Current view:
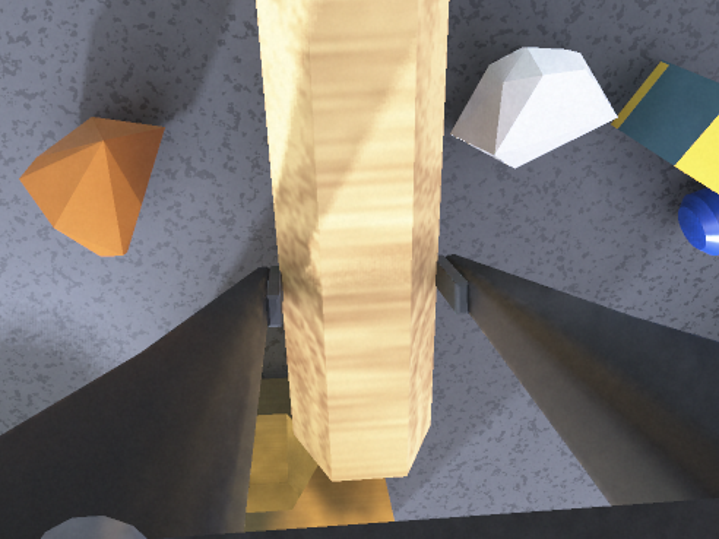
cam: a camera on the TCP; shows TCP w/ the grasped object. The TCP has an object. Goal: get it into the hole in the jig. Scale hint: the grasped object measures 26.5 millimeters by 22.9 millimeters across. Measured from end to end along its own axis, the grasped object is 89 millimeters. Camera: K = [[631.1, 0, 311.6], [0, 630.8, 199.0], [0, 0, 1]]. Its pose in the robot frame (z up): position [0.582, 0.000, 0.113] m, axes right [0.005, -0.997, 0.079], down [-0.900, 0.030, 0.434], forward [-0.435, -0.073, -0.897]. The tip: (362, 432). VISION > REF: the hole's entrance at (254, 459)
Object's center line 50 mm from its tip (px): (357, 200)
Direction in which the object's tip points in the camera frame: [0.05, 0.90, 0.44]
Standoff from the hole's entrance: 5.1 mm
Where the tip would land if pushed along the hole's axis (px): (361, 451)
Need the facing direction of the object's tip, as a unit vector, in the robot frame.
[-1.00, -0.06, 0.00]
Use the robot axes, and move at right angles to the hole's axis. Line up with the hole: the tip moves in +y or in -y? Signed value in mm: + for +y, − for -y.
20.9
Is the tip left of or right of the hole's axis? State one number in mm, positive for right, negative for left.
20.8
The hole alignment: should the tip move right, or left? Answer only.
Left
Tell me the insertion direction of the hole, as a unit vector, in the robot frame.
[-1.00, 0.00, 0.00]
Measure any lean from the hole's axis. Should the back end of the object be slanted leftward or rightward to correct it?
It should be slanted rightward.
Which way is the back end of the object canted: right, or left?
It's canted left.
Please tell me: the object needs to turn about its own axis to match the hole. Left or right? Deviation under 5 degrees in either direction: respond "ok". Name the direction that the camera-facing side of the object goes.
ok
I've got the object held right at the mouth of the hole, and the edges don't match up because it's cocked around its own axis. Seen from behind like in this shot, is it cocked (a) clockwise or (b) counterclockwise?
a
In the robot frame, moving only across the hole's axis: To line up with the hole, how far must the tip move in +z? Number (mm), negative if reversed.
0.5
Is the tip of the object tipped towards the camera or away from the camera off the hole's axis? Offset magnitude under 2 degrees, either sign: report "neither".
neither
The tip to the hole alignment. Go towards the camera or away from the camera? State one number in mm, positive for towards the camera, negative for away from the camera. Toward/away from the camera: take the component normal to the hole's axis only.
2.1
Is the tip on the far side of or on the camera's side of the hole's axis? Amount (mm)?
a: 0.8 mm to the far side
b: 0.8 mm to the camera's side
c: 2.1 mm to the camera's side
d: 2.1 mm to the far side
d
